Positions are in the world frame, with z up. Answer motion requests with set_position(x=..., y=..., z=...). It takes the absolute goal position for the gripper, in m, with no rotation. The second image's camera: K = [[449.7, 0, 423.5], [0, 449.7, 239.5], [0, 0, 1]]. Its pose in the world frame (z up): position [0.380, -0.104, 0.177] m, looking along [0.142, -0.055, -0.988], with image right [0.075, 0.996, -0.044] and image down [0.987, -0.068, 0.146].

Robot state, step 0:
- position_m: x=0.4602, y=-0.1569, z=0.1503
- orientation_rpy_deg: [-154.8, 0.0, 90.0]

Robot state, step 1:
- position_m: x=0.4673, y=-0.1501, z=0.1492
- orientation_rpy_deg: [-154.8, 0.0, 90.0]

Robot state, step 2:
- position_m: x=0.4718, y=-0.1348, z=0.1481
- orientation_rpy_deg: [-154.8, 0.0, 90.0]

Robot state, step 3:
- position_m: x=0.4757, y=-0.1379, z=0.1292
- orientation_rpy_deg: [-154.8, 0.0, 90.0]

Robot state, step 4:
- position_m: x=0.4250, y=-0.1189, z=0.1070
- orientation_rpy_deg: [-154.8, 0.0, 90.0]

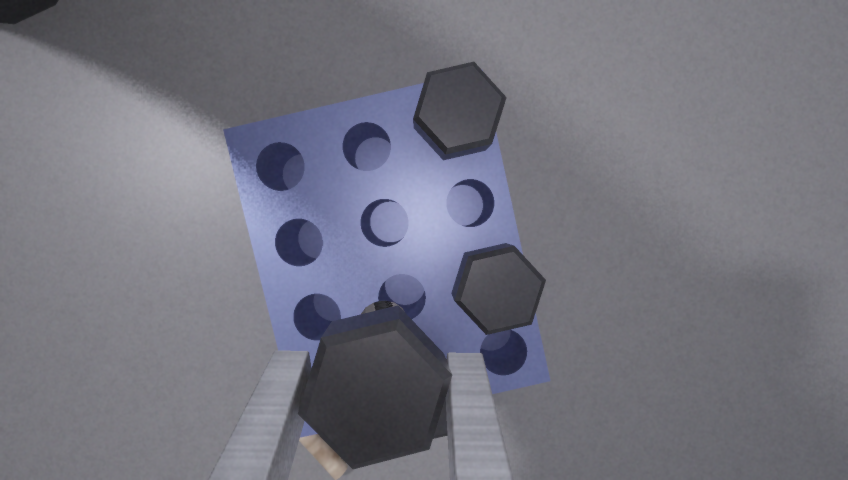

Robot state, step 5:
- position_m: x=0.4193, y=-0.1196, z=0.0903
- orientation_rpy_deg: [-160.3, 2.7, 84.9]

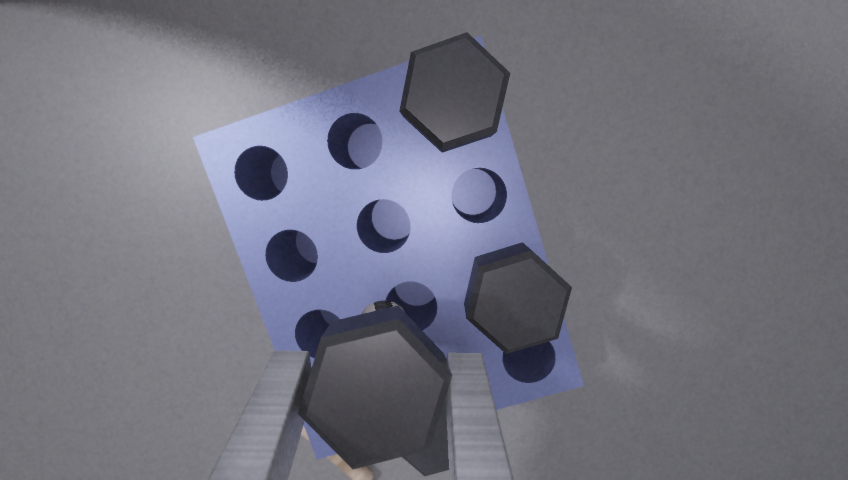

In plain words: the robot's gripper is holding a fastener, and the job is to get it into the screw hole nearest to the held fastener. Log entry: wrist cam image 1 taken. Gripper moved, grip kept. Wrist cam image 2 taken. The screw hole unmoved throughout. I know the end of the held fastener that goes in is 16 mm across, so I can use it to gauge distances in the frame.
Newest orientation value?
[-160.3, 2.7, 84.9]
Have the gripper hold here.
set_position(x=0.4193, y=-0.1196, z=0.0903)
